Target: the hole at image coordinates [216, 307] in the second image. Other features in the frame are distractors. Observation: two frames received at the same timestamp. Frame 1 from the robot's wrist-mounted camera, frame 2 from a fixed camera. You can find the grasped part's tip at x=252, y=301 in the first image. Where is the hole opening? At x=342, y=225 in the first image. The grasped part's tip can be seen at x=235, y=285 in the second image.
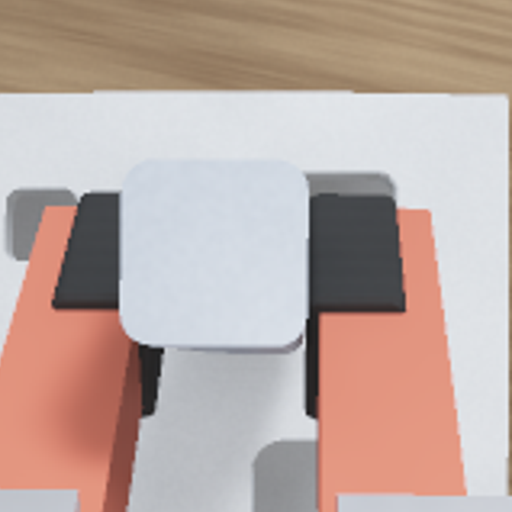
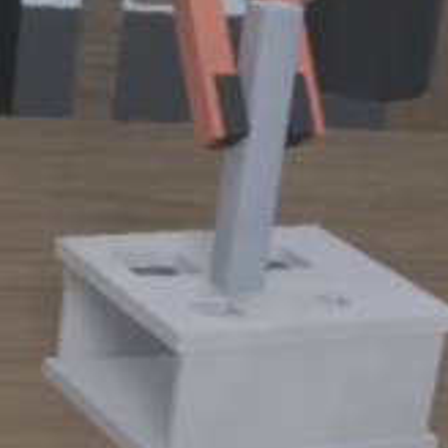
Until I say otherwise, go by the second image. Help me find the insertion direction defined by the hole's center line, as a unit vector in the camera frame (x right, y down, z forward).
[-0.09, 0.92, 0.37]
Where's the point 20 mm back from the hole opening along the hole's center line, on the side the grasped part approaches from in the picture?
x=226, y=242
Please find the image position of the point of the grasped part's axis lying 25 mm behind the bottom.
x=247, y=204
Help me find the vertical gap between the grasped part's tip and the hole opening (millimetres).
3
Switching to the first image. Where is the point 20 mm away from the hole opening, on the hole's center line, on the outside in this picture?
x=348, y=206
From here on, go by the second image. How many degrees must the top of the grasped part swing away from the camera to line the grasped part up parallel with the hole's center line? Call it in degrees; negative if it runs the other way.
-0.8
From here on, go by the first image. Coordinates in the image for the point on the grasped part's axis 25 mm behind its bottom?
x=244, y=292
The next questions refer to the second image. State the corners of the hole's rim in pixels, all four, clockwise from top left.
x=185, y=300, x=226, y=298, x=248, y=314, x=207, y=317
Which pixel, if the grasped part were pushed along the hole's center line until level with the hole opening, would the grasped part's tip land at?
x=234, y=293
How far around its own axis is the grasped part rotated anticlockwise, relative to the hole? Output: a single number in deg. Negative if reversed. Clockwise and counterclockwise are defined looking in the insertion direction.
-0.4
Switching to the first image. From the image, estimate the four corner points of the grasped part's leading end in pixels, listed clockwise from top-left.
x=201, y=249, x=304, y=250, x=303, y=354, x=199, y=353
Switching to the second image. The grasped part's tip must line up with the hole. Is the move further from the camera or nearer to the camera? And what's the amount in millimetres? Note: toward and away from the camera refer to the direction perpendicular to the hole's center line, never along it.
15 mm nearer
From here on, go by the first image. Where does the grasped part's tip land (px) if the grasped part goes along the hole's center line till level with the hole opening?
x=252, y=302
